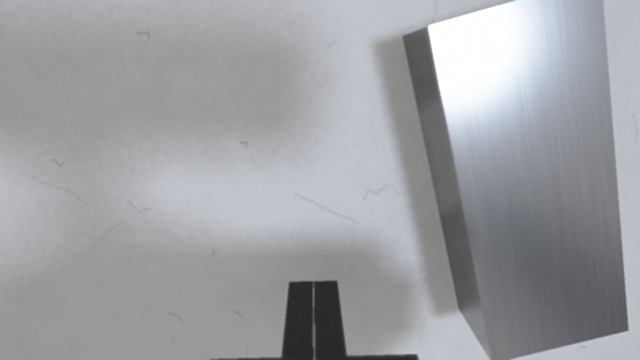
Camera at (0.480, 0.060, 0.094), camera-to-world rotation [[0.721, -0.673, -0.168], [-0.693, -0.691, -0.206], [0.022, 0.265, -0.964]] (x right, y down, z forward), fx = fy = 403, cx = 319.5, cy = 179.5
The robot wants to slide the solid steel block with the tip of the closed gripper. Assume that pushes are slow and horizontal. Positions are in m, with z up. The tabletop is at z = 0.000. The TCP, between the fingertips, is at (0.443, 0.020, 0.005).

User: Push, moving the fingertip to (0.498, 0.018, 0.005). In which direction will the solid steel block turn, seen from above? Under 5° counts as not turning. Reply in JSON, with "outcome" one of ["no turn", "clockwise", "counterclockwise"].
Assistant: {"outcome": "clockwise"}
